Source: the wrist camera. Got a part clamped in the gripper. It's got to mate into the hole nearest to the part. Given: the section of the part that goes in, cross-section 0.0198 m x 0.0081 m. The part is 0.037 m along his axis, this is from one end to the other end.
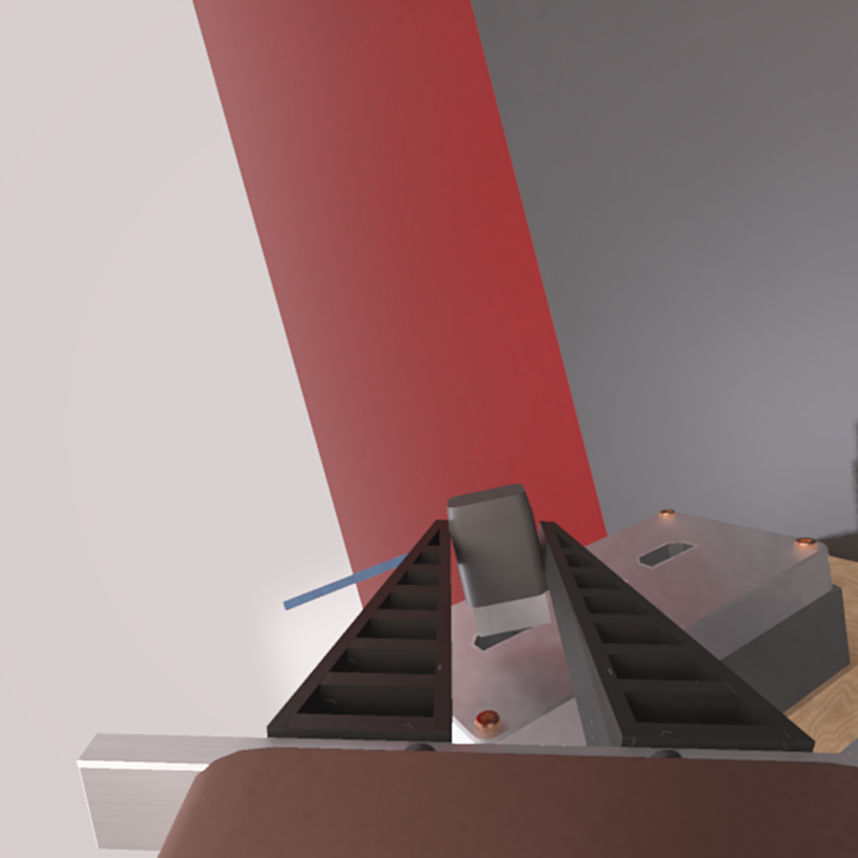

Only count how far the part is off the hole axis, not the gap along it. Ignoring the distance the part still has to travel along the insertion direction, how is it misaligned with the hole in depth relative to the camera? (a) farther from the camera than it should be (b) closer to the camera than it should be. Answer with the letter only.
b

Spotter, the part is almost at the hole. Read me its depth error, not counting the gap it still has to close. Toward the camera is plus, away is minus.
+9.6 mm

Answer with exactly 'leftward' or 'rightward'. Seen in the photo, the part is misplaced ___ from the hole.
rightward

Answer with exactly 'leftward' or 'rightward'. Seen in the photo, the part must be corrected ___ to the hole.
leftward

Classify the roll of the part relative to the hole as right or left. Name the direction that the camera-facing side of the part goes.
left

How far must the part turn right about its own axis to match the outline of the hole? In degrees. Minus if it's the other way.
+30

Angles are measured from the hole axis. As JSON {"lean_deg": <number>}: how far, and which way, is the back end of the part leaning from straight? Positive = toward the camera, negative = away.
{"lean_deg": -2}

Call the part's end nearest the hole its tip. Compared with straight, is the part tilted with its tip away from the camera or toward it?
It's tilted with its tip toward the camera.

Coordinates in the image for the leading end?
(514, 623)

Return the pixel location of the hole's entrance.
(504, 631)

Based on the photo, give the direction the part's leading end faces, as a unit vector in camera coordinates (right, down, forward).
[0.23, 0.97, 0.12]

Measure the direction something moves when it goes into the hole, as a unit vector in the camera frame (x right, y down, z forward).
[0.21, 0.97, 0.15]

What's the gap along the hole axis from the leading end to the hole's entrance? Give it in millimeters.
6.9 mm

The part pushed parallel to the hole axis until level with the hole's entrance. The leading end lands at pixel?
(518, 646)

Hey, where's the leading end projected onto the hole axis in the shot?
(500, 609)
